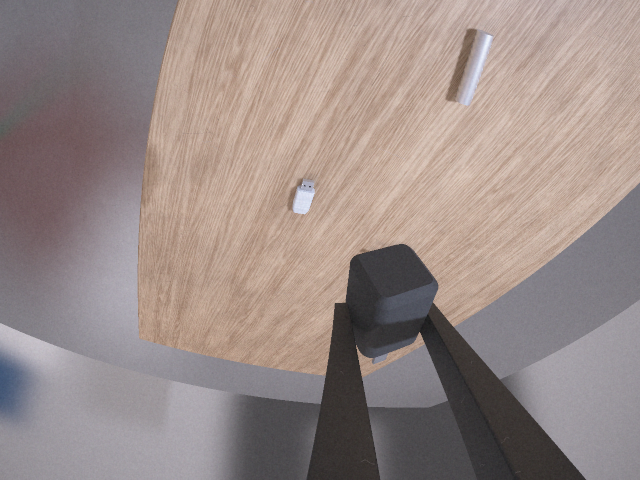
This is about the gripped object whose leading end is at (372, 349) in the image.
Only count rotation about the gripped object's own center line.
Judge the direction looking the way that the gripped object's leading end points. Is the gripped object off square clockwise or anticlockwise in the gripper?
Anticlockwise

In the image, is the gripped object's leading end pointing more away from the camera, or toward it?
Away
